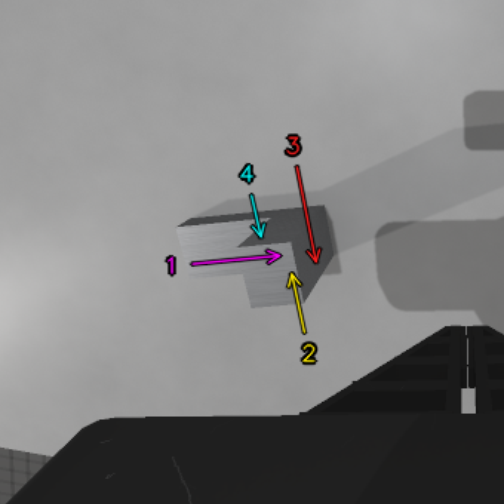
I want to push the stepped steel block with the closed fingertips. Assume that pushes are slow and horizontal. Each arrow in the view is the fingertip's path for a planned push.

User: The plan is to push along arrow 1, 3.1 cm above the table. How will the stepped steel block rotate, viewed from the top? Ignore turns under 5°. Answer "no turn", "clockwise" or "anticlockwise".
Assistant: no turn
